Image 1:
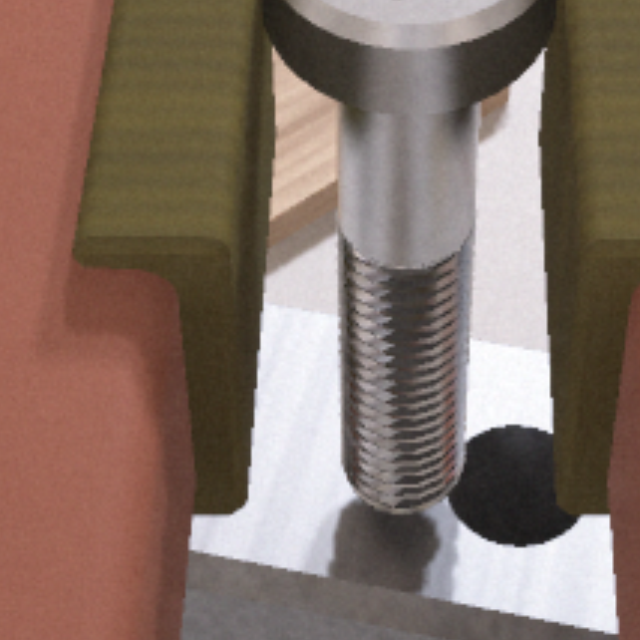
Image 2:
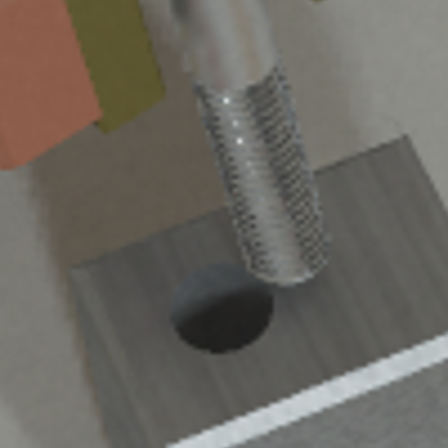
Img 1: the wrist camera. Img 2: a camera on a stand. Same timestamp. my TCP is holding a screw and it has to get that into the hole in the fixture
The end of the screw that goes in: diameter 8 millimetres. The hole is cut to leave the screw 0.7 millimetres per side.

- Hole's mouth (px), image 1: [517, 483]
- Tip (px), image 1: [402, 458]
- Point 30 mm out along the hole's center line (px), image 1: [535, 122]
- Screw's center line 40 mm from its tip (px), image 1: [409, 46]
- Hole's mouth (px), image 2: [221, 307]
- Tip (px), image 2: [288, 253]
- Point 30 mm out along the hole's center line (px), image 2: [188, 124]
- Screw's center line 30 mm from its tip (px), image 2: [223, 24]
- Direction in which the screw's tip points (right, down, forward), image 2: [0.17, 0.63, 0.76]
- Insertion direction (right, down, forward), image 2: [0.07, 0.51, 0.86]
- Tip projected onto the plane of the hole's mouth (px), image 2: [290, 265]
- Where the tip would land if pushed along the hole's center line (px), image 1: [402, 481]
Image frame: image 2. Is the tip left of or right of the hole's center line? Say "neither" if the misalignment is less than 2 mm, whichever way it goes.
Right
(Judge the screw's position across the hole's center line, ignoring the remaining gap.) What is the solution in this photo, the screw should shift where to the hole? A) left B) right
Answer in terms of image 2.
A
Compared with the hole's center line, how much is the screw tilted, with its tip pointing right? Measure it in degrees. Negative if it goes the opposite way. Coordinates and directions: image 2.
4.8
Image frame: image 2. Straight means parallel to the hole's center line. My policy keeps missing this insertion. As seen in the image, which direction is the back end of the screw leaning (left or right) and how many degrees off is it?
Left, 4.8 degrees
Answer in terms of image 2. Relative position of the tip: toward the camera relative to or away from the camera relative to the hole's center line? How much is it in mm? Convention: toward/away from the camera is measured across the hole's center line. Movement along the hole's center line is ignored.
Away, 3.2 mm
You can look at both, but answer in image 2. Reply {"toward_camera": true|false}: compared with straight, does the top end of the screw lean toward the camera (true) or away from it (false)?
{"toward_camera": false}
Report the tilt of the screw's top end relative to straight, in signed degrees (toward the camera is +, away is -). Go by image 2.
-9.6°
